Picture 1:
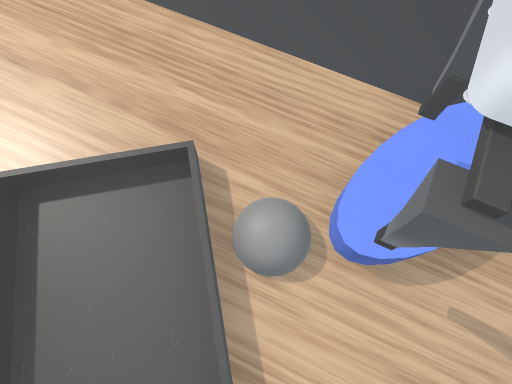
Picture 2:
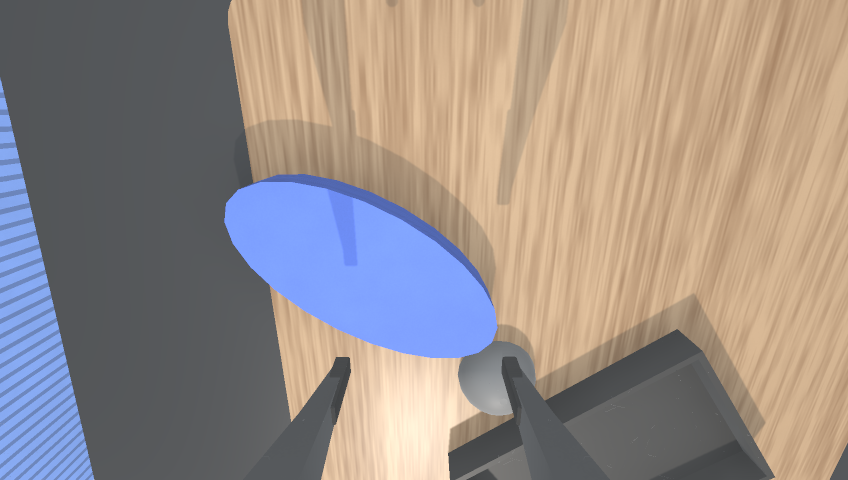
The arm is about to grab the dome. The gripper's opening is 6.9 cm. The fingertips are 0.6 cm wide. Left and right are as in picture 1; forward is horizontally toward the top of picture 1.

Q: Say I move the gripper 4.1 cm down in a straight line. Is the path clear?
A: No
